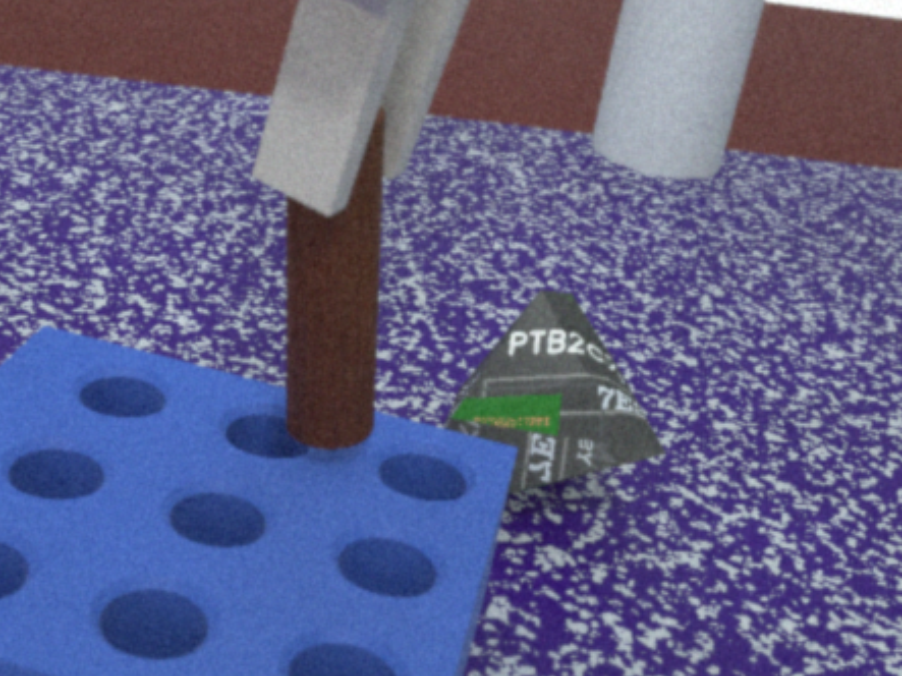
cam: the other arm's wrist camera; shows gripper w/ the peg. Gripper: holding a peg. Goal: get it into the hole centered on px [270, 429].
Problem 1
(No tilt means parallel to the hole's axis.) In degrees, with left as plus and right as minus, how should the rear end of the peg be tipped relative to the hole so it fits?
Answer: -7°

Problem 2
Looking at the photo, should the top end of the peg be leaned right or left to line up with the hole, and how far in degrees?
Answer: Right, 7°

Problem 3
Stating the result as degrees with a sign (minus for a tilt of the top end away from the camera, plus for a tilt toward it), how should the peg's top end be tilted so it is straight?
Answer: -4°

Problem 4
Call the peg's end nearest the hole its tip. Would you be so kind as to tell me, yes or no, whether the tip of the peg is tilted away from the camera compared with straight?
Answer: Yes

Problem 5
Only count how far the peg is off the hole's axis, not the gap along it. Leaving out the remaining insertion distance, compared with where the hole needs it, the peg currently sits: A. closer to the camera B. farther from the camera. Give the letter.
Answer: A

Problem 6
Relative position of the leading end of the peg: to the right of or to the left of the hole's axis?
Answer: Right

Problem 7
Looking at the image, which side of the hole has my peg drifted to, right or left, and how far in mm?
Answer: Right, 11.2 mm
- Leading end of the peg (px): (329, 423)
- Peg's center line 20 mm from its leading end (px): (331, 333)
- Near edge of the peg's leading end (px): (327, 449)
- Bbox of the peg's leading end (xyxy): [285, 399, 373, 449]
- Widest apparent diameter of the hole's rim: 87 px
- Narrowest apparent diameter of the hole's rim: 45 px
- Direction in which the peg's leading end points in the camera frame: [-0.01, 0.89, 0.46]
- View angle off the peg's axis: 56°
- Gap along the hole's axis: 6.6 mm
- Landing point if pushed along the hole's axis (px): (325, 453)
